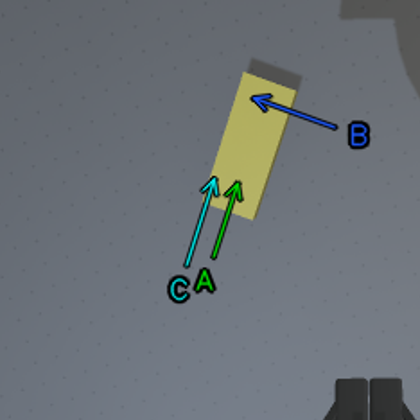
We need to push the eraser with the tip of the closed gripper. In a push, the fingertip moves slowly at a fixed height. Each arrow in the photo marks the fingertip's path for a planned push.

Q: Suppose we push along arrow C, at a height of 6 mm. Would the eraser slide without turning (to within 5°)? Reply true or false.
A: false
